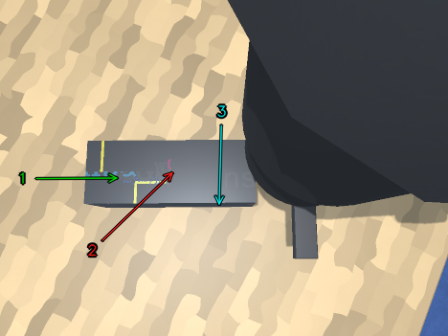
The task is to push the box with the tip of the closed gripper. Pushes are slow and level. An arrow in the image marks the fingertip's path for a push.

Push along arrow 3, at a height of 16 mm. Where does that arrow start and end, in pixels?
From (221, 125) to (219, 203)

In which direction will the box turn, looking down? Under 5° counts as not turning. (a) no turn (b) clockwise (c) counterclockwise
b
